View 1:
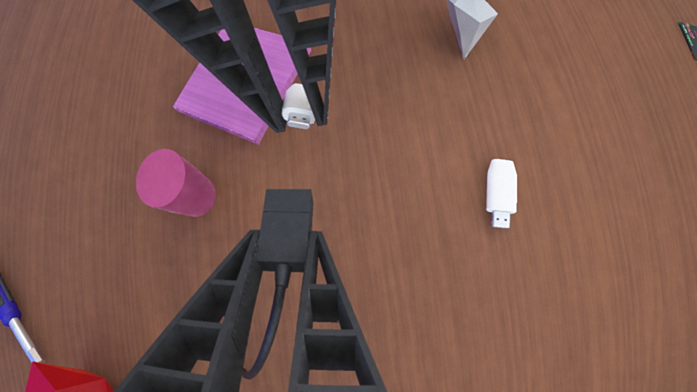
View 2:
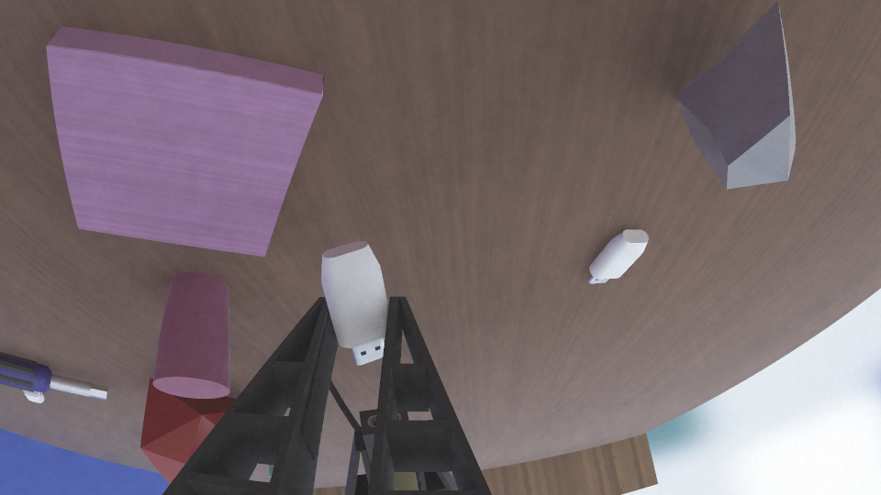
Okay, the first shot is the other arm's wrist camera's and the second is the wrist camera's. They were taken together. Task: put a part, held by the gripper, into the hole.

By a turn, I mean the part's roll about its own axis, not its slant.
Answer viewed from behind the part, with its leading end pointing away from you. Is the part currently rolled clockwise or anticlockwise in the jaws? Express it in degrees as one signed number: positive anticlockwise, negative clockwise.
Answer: 26
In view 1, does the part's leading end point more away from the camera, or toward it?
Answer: toward
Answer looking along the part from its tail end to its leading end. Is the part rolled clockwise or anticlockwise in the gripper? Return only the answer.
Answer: anticlockwise
